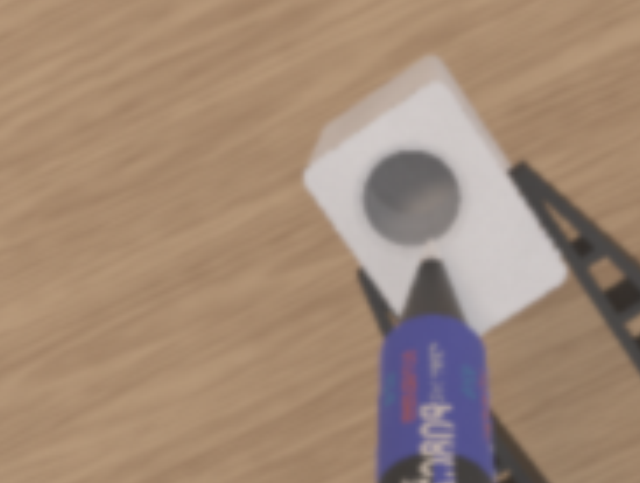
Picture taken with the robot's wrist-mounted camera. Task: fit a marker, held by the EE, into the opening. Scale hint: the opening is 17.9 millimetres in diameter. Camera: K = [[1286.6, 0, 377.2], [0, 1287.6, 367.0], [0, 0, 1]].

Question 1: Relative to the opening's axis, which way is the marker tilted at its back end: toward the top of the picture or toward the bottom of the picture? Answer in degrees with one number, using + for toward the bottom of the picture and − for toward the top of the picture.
+20

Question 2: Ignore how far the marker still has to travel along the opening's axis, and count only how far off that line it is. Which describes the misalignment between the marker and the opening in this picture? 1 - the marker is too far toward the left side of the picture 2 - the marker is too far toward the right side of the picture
2

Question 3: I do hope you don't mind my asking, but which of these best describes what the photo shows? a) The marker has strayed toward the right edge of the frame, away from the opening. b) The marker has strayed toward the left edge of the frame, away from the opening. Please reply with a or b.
a

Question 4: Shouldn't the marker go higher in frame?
Yes

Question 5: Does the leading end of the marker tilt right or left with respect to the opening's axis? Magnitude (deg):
0°

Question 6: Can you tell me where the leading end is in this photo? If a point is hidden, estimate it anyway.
(430, 243)

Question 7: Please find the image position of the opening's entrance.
(411, 200)

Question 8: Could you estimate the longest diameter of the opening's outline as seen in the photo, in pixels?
99

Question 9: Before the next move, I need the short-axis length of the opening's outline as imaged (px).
97

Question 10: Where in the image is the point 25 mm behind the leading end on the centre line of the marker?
(432, 329)

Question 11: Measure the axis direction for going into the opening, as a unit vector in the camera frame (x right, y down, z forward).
[0.02, -0.32, 0.95]

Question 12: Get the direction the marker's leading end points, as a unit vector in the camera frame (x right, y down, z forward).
[0.02, -0.63, 0.77]

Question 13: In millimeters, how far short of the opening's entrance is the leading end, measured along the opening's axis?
Can't tell exactly when looking along the axis: about 0 to 9 mm. A side view would settle it.

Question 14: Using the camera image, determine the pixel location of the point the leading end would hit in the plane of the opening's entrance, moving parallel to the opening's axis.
(430, 237)
